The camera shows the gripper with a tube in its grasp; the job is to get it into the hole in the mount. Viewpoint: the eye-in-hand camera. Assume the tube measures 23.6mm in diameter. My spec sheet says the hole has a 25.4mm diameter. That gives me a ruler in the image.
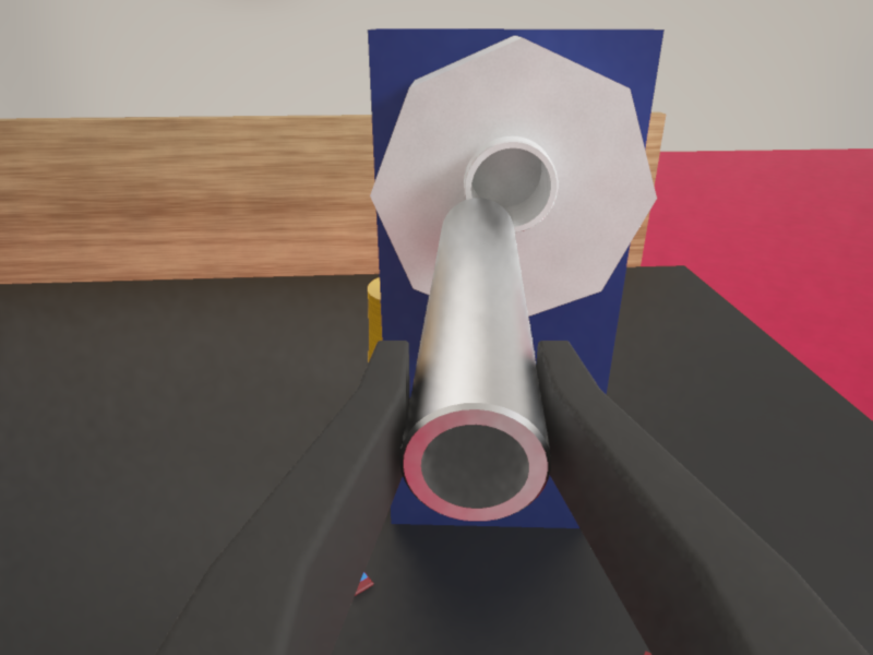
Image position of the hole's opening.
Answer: (510, 188)
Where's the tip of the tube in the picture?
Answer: (477, 233)
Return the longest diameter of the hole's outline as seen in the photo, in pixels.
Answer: 82 px
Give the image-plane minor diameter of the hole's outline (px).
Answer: 77 px
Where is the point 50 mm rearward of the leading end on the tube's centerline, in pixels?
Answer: (476, 297)
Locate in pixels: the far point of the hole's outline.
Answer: (517, 226)
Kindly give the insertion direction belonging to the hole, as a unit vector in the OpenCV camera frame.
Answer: [0.03, -0.46, 0.89]
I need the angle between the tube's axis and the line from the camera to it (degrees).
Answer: 18°
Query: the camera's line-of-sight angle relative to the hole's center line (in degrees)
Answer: 15°
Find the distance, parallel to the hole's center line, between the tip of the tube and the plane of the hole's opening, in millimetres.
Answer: 4 mm
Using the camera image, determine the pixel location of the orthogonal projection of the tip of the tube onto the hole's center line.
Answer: (511, 191)
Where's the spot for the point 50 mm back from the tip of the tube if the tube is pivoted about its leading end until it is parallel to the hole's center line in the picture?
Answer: (483, 298)
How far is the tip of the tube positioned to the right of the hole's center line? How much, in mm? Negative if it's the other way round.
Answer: -13
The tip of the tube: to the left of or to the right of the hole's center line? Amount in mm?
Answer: Left, 13 mm
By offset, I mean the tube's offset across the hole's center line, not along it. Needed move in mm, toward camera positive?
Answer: 11 mm
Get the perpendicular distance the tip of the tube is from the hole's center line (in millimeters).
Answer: 17 mm
